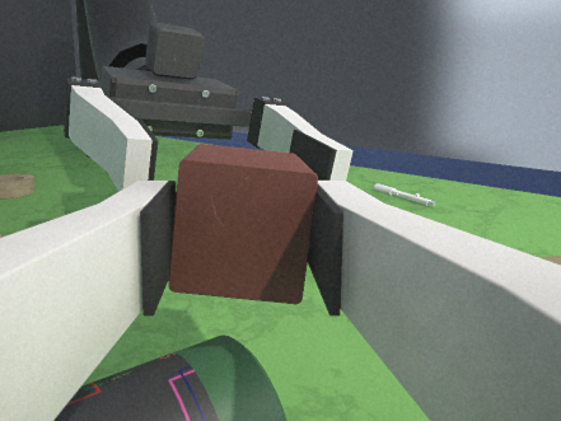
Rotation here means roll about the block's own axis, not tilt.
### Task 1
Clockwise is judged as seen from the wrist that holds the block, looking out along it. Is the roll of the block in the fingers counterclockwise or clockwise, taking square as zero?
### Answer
clockwise
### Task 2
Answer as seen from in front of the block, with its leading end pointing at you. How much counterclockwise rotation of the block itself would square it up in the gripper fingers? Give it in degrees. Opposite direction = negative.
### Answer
-6
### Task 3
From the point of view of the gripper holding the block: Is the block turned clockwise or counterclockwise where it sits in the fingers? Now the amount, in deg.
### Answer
clockwise, 6 degrees
